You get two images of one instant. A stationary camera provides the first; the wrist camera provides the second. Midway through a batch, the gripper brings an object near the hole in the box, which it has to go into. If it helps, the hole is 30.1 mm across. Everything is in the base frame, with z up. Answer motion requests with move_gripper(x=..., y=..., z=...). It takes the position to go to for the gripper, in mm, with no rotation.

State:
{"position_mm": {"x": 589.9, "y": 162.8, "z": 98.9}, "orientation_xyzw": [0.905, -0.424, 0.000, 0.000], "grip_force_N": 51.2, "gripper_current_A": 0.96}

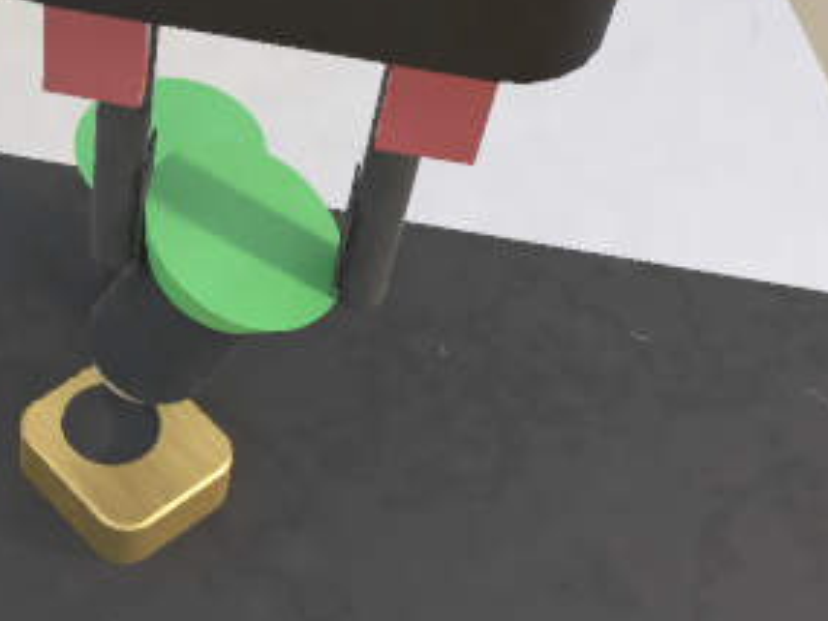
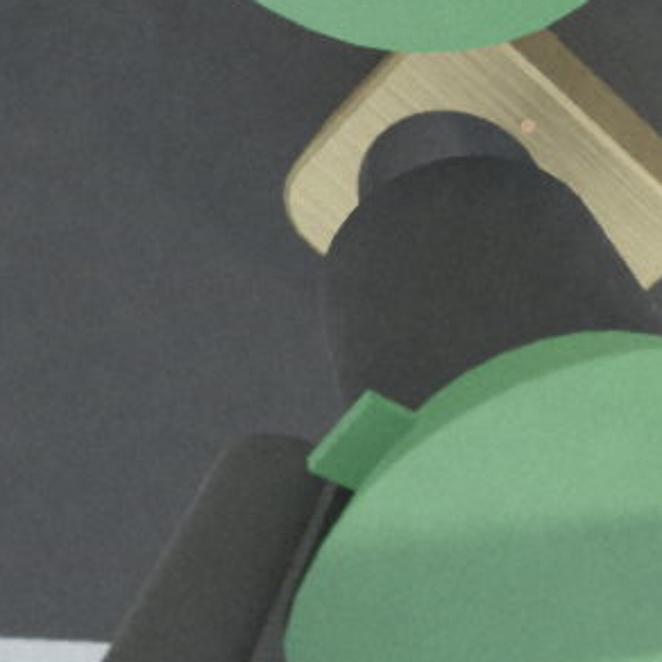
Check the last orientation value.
[0.905, -0.424, 0.000, 0.000]
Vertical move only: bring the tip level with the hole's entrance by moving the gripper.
move_gripper(x=589.9, y=162.8, z=70.6)
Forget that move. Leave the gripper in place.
move_gripper(x=589.9, y=162.8, z=98.9)
